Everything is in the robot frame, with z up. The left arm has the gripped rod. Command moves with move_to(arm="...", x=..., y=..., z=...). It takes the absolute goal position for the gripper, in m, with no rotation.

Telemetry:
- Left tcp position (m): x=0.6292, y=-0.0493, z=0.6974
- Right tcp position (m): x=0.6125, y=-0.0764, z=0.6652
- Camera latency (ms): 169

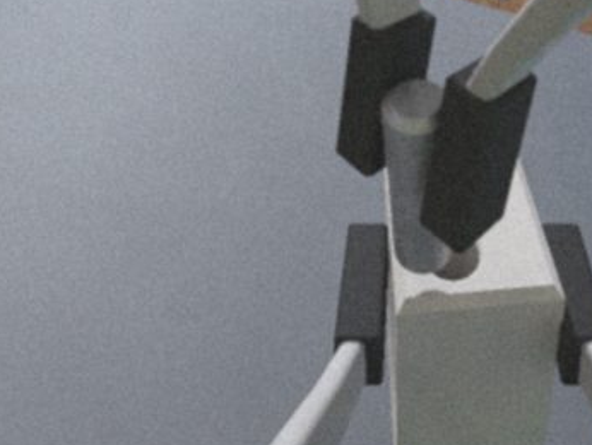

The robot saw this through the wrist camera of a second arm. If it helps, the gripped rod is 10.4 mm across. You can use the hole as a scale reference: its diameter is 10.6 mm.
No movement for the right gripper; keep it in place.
move_to(arm="right", x=0.6125, y=-0.0764, z=0.6652)

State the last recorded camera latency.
169 ms
